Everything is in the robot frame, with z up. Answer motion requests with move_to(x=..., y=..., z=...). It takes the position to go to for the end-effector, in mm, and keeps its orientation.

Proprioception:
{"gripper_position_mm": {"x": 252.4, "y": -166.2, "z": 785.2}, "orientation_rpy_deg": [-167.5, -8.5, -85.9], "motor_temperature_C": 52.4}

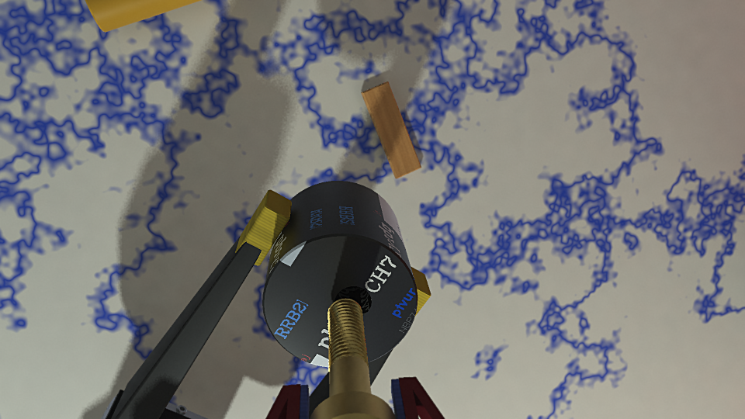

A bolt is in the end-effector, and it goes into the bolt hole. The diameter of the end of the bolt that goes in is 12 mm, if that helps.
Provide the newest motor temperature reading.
52.4 C
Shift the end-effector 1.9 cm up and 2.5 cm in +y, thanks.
move_to(x=252.4, y=-141.2, z=804.2)
